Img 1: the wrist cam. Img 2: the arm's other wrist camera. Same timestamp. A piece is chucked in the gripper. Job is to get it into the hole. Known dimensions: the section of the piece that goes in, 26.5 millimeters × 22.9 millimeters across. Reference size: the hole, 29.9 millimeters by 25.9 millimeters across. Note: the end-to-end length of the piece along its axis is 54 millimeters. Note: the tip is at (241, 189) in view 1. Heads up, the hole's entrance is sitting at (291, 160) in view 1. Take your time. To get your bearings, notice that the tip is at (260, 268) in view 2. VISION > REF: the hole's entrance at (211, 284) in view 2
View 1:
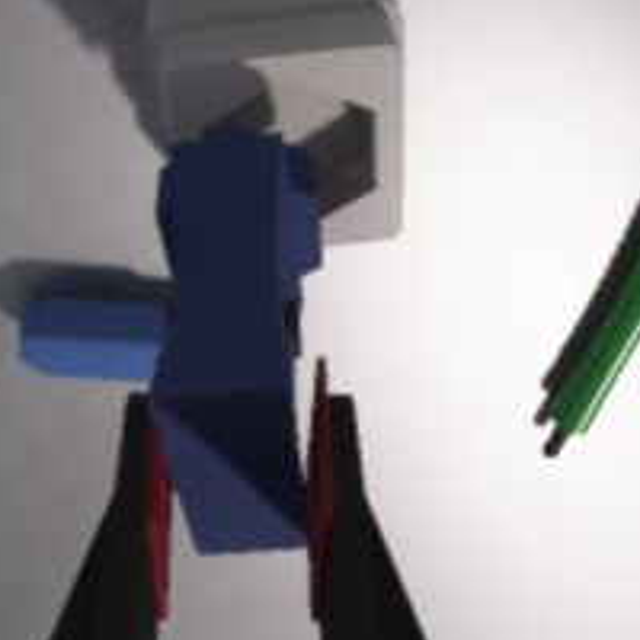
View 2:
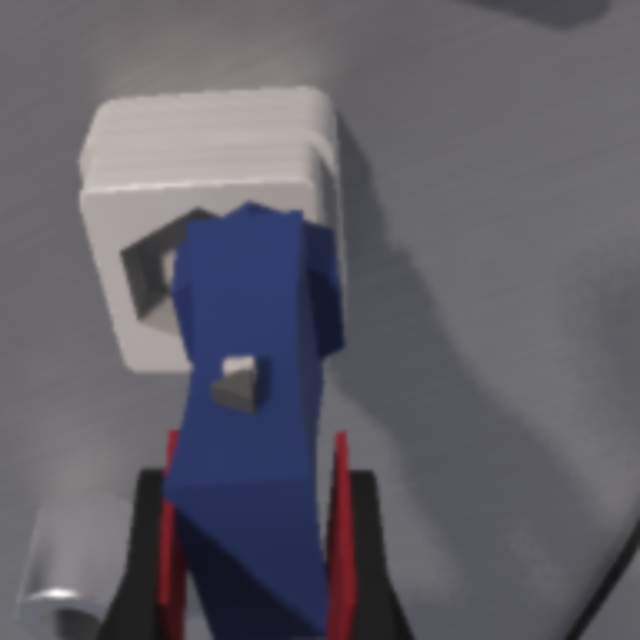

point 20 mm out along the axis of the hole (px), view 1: (305, 246)
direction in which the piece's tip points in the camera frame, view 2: [0.00, -0.83, 0.56]
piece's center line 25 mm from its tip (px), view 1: (240, 305)
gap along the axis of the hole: 1.0 mm
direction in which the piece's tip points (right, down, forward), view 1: [0.00, -0.83, 0.56]
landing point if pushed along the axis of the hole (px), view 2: (260, 264)
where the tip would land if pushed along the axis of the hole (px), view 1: (241, 185)

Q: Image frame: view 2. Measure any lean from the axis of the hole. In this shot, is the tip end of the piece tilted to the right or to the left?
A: It's tilted to the left.

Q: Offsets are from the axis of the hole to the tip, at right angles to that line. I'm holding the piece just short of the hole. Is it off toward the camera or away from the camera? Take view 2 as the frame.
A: It's off toward the camera.

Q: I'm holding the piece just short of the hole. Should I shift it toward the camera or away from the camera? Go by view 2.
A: I should shift it away from the camera.
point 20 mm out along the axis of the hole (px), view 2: (195, 378)

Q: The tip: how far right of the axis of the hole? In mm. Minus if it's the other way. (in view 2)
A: 6.9

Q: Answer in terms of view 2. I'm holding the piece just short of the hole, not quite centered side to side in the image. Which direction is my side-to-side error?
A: Rightward.
